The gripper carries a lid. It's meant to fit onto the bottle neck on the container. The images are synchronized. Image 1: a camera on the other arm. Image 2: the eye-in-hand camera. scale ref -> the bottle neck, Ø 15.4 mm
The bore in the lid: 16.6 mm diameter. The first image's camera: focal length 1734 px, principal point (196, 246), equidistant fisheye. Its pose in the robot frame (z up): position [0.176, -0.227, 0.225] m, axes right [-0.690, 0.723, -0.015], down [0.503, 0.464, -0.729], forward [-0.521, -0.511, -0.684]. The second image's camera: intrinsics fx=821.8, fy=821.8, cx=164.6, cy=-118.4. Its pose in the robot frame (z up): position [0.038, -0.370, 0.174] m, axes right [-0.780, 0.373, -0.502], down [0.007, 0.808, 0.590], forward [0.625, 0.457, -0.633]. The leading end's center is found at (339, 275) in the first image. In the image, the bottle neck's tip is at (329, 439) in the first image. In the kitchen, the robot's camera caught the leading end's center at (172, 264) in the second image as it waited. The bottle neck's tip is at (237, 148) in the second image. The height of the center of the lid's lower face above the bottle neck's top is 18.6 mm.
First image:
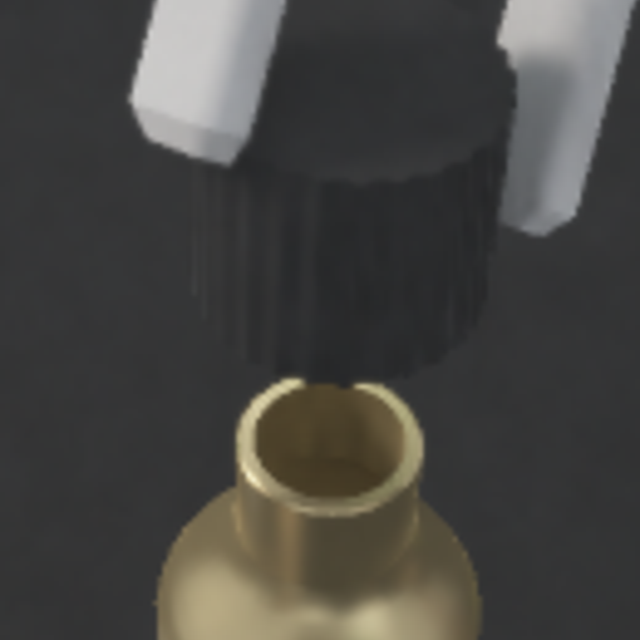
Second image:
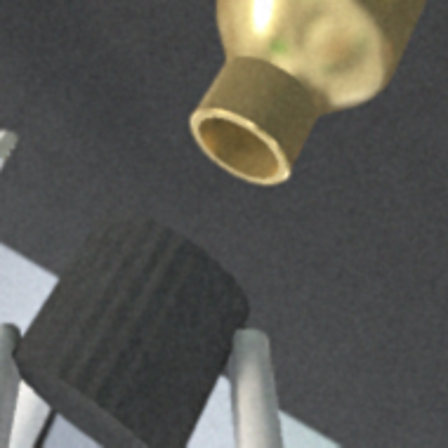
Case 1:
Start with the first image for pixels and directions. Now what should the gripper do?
It's lined up and straight, so slide it straight on.
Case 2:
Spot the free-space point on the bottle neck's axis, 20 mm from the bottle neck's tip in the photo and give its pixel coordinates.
(340, 262)
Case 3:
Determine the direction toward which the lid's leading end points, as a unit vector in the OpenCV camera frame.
[0.01, 0.71, 0.70]
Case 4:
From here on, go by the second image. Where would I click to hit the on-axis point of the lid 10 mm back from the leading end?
(130, 339)
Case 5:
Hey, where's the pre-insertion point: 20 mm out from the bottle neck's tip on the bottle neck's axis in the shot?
(166, 274)
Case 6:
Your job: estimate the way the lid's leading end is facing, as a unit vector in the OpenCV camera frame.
[0.50, -0.61, 0.61]
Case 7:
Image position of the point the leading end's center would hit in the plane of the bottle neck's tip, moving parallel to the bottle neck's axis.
(237, 148)
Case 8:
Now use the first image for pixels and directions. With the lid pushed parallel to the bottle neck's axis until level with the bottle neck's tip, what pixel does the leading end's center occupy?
(329, 438)
